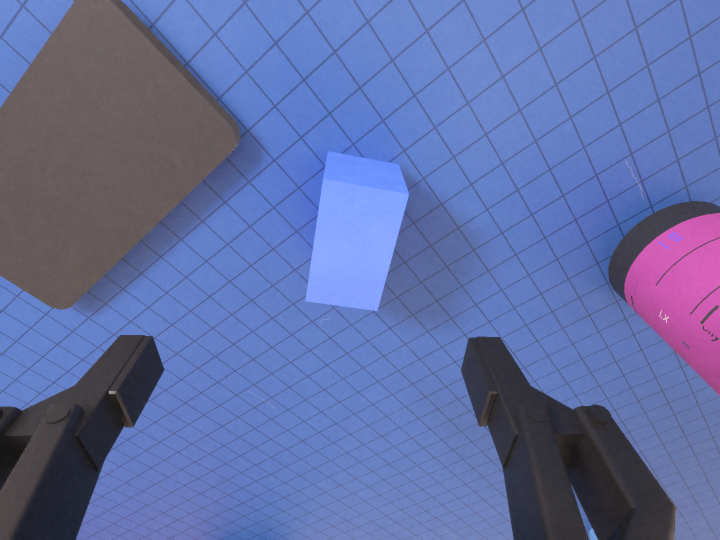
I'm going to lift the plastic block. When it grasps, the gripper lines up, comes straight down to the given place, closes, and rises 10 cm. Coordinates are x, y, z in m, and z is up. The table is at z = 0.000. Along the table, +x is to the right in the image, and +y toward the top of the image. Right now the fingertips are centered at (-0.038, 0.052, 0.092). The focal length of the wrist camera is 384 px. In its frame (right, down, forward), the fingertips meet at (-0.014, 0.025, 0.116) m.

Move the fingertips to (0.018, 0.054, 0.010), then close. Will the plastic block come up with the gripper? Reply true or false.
false

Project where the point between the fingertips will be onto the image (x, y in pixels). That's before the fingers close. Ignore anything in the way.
(442, 227)

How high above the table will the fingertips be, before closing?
0.010 m

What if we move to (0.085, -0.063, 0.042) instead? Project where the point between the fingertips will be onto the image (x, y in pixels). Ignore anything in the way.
(546, 433)

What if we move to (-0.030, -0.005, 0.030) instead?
(345, 346)
